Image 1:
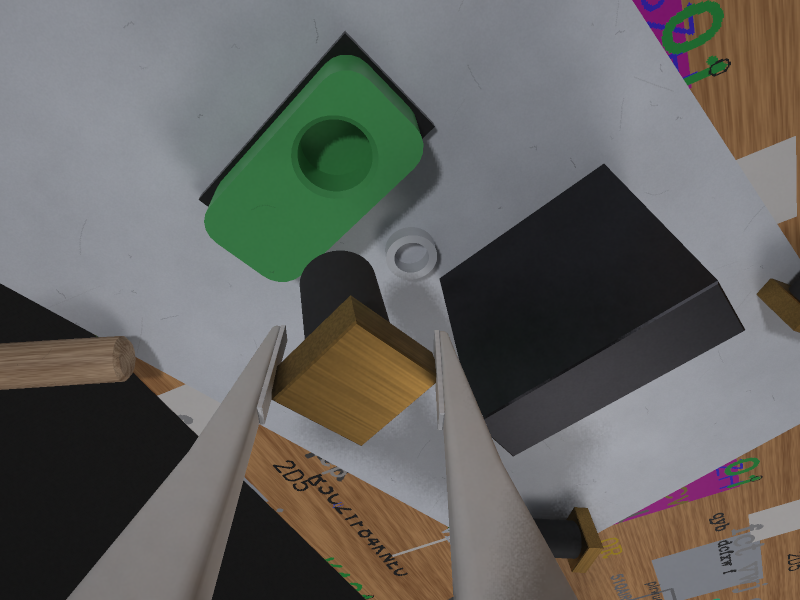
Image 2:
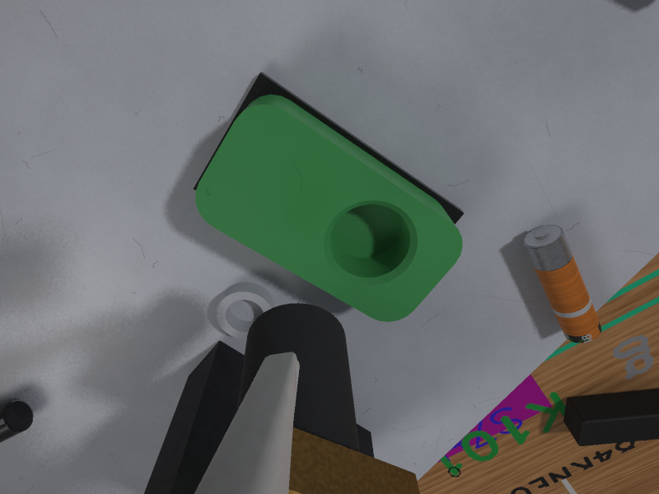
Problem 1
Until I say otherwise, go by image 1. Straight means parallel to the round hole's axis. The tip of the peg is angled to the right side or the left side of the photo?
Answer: It is angled to the left side.
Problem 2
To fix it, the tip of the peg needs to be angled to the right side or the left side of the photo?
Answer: It needs to be angled to the right side.
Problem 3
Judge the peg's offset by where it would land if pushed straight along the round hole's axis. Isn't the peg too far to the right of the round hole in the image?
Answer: Yes
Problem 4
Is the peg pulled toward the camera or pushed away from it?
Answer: pushed
